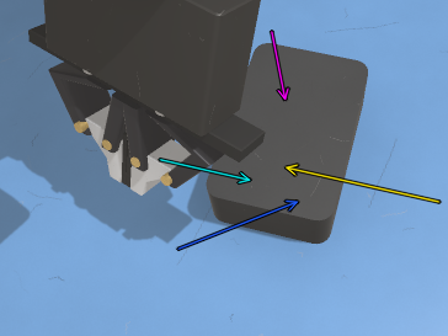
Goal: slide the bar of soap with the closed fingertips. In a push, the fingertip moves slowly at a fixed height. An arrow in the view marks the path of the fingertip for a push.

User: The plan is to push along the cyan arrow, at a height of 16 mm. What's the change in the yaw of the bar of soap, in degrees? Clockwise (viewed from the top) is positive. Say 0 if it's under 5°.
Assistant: -36
